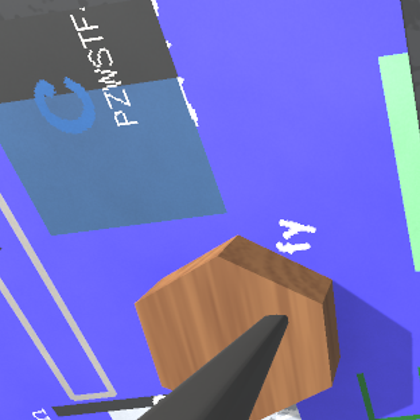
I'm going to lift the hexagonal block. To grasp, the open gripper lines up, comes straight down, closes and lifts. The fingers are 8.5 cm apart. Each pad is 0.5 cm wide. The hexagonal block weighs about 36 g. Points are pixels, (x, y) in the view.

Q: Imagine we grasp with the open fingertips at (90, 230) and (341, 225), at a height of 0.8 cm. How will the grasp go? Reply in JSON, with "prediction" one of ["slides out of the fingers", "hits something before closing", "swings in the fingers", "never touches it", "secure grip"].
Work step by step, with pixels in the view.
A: Way in: clear.
Between the pads: nothing. They close 0.4 cm to the side of it.
Answer: {"prediction": "never touches it"}
